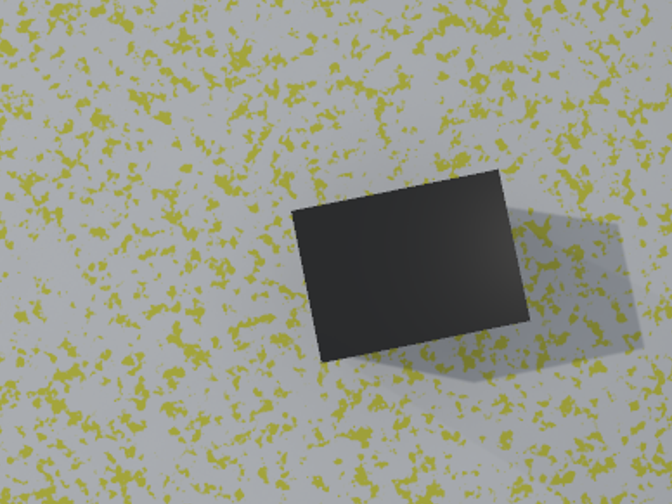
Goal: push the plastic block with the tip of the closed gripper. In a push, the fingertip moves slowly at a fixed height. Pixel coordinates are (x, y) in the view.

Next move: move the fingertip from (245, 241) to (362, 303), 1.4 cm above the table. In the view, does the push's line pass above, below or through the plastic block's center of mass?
Below it

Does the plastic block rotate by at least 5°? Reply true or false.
true
